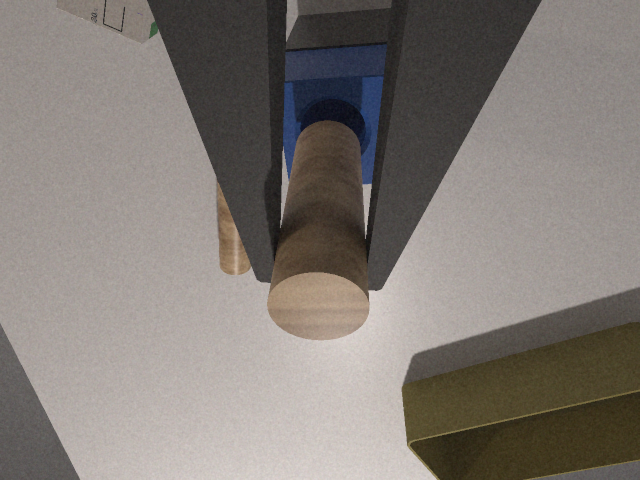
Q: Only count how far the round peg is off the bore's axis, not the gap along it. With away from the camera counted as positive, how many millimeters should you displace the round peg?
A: -3.7 mm

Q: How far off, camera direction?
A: 3.7 mm too far from the camera.

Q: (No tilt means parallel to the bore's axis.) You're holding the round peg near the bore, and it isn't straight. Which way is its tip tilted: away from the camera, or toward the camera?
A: toward

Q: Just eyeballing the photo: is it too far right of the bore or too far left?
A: It's too far left.

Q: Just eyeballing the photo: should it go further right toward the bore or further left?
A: It should go further right.

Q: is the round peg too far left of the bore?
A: yes
